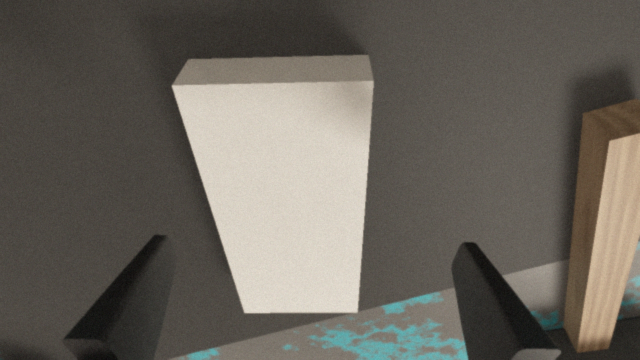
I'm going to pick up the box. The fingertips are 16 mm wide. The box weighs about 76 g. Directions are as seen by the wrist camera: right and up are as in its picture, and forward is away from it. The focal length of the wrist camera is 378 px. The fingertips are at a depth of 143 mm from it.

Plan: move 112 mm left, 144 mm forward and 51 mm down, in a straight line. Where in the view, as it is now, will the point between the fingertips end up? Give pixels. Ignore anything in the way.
(170, 282)

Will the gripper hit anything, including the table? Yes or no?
Yes

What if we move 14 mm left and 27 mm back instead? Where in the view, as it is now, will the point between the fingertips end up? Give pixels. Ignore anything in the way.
(268, 268)

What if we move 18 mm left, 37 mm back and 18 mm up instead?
(249, 211)

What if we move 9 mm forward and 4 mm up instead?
(315, 237)

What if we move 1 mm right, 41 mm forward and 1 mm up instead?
(317, 233)
